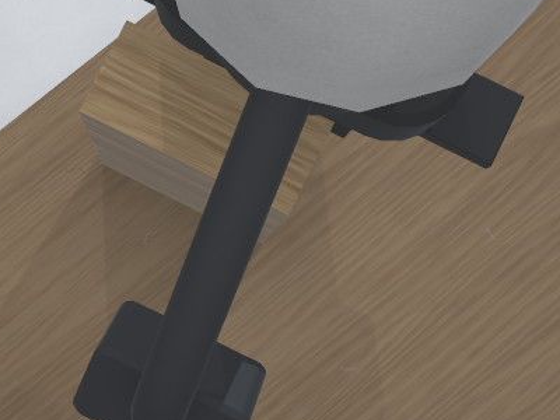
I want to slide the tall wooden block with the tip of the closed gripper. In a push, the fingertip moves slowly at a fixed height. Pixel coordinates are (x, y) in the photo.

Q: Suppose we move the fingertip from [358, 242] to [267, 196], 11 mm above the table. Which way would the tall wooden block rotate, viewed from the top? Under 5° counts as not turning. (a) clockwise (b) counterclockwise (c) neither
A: c
